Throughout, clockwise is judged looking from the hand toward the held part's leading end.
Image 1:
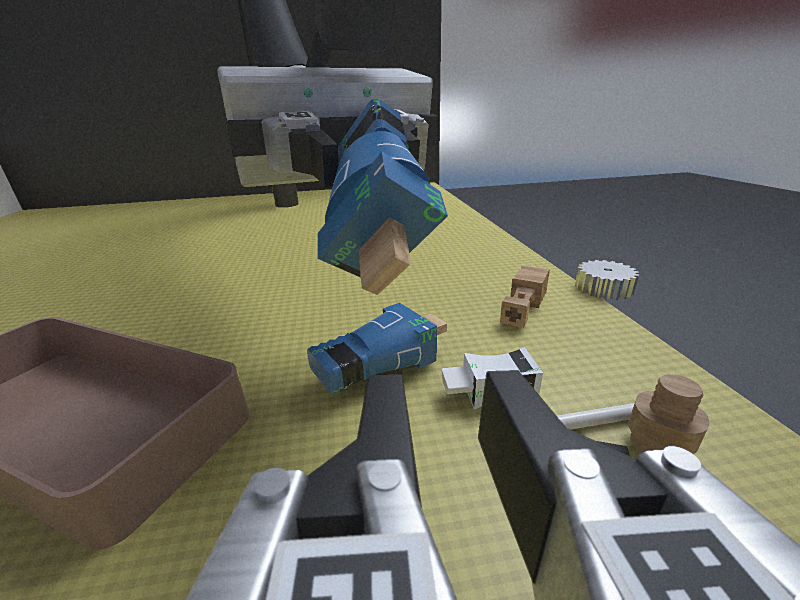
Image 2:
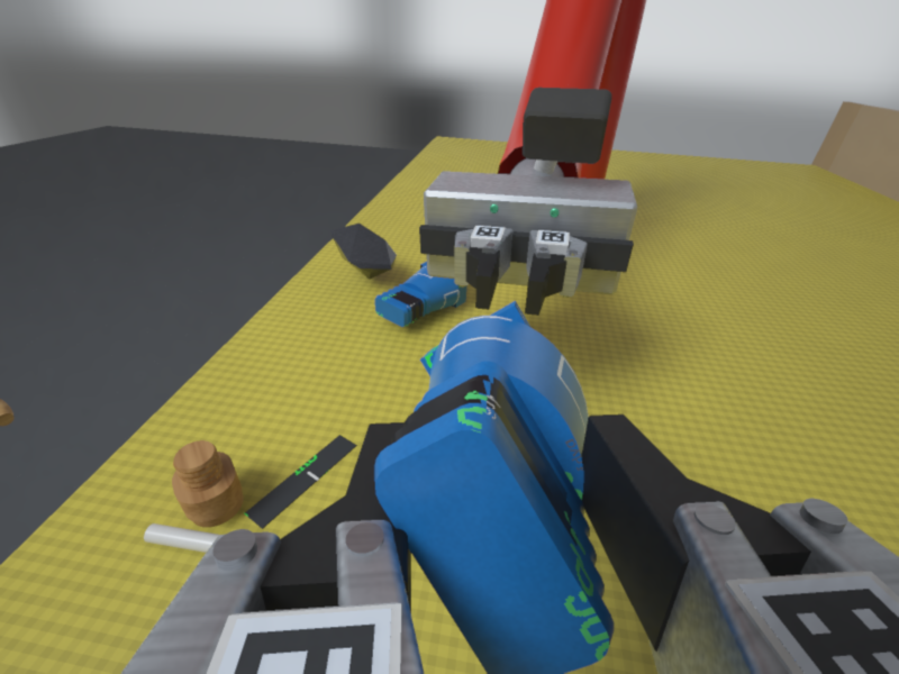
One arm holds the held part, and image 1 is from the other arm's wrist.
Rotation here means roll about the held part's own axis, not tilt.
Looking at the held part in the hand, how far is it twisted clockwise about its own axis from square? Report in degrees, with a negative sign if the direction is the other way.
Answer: -31
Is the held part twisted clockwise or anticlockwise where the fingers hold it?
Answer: Anticlockwise
